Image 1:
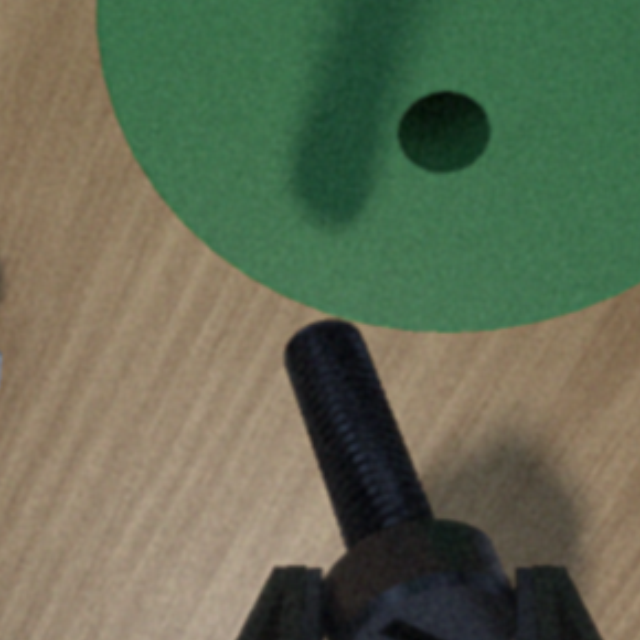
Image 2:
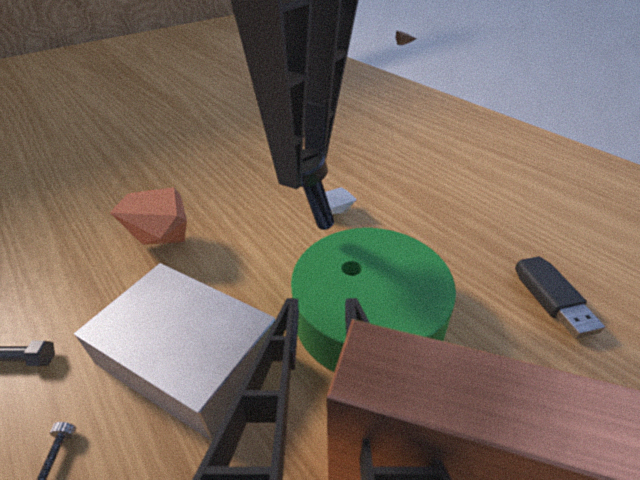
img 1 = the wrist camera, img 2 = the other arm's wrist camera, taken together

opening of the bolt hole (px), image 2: (351,268)
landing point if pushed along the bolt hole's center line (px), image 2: (325,239)
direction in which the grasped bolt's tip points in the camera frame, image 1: [-0.28, -0.64, 0.72]
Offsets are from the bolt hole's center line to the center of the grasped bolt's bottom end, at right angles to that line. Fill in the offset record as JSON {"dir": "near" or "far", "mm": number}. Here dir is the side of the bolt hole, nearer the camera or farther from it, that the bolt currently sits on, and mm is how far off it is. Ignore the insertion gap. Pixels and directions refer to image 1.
{"dir": "far", "mm": 16.6}
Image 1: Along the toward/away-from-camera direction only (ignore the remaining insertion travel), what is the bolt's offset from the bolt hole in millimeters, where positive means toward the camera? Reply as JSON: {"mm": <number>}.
{"mm": -16.6}
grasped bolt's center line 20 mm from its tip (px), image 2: (314,189)
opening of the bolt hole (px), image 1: (444,132)
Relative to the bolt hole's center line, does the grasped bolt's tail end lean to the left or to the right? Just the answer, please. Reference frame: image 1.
right
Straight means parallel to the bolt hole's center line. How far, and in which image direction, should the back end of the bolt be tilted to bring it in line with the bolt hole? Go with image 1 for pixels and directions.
12.3° to the left
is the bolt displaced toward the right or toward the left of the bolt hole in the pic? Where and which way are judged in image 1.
toward the left
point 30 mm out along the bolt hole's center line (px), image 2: (354,209)
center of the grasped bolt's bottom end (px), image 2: (325,223)
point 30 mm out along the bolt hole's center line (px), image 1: (472,317)
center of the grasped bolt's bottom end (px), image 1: (323,349)
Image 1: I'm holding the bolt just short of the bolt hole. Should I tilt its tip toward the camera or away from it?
Away from the camera.
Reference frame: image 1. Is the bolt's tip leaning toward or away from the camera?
It's leaning toward the camera.
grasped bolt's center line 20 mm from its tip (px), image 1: (380,505)
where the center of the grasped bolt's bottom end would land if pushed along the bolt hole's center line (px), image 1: (322,295)
